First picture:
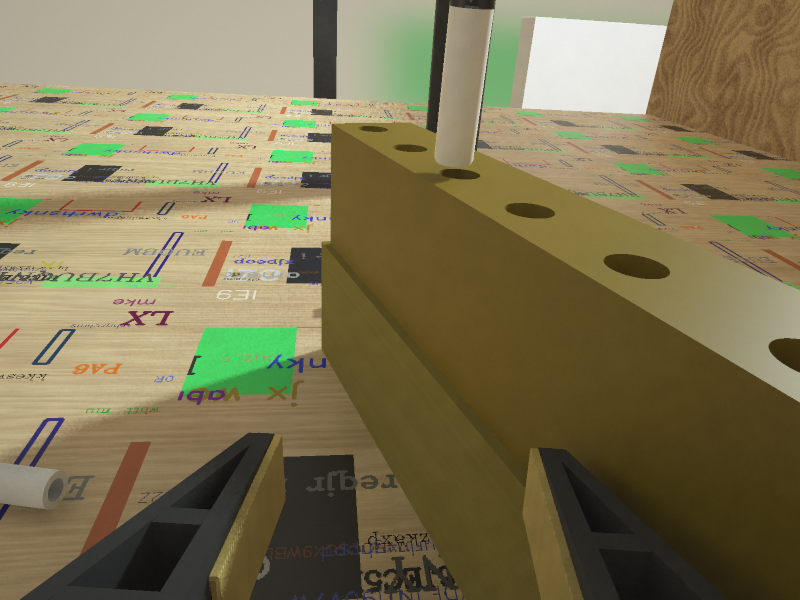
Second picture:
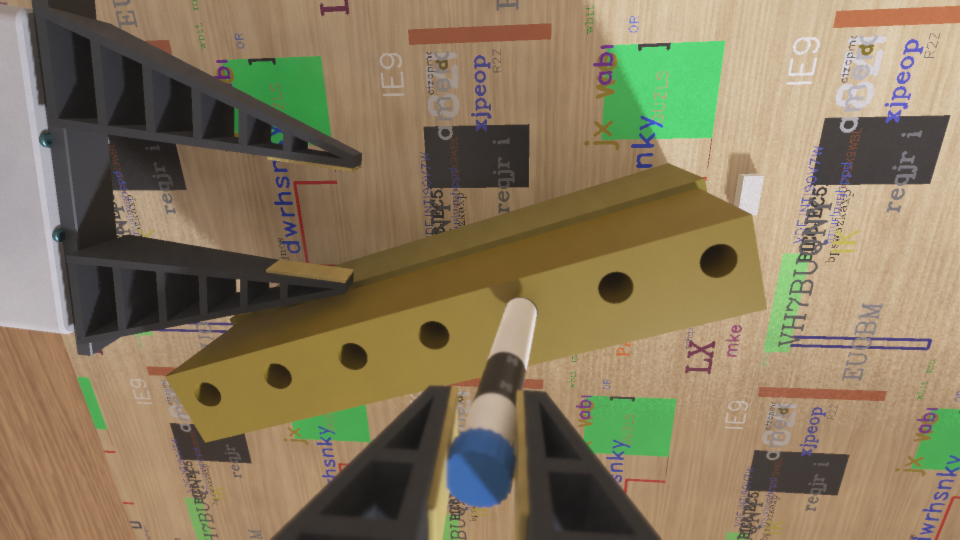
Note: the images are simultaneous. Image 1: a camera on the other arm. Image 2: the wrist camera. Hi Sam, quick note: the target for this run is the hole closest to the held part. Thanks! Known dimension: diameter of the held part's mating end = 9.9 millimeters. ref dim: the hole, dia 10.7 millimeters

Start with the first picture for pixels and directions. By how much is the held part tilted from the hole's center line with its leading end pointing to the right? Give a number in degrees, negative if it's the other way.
-1
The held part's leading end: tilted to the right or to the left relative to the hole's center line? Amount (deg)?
Left, 1 degree
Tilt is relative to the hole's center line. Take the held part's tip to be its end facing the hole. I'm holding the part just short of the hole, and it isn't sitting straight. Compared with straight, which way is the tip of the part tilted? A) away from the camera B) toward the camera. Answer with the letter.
A
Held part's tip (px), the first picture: (453, 161)
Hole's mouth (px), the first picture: (459, 174)
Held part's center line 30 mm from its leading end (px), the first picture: (468, 31)
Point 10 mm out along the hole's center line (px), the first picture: (463, 134)
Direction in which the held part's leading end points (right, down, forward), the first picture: [-0.07, 0.85, 0.52]
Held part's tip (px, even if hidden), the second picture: (521, 311)
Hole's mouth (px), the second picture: (521, 312)
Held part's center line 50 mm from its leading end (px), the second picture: (495, 406)
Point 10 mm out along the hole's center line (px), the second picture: (520, 326)
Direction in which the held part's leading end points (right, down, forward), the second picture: [0.18, -0.33, 0.93]
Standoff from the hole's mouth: 3 mm
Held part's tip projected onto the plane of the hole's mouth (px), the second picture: (521, 307)
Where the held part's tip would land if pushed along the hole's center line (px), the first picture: (452, 173)
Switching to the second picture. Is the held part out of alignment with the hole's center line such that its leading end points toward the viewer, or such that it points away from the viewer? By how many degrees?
0 degrees
